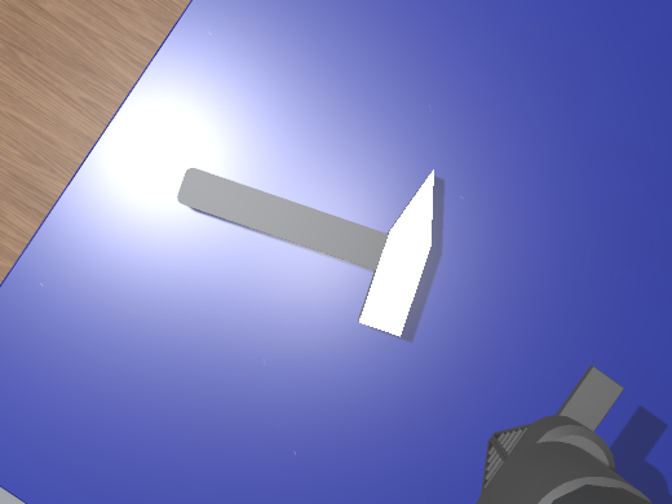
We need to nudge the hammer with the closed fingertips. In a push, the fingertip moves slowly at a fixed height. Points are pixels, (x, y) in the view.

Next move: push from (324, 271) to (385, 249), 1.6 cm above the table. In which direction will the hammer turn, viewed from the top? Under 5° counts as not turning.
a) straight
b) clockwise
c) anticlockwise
b
